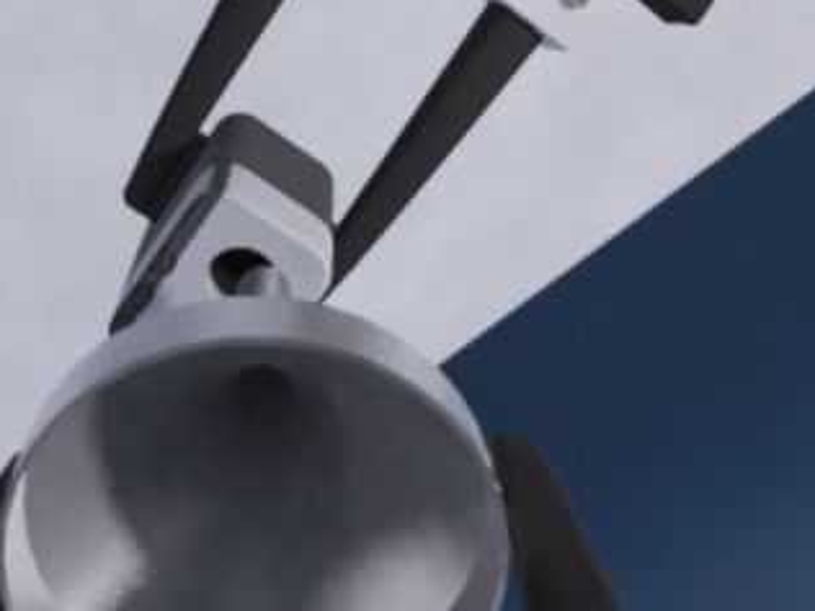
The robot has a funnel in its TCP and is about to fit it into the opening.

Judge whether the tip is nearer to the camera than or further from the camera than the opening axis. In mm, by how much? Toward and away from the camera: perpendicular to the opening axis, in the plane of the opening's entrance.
Nearer, 3.0 mm
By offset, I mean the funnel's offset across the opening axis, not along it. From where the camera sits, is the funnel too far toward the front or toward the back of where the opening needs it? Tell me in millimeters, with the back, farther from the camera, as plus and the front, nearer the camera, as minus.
-3.0 mm
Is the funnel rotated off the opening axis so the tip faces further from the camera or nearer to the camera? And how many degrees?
Further, 3.0 degrees
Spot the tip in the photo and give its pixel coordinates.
(263, 291)
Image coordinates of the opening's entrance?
(241, 281)
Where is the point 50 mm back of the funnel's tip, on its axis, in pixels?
(260, 447)
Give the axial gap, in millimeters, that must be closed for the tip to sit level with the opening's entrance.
9.6 mm
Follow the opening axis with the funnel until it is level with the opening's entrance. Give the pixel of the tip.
(267, 267)
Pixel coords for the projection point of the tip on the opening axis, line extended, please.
(237, 305)
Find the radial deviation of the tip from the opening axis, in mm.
4.7 mm
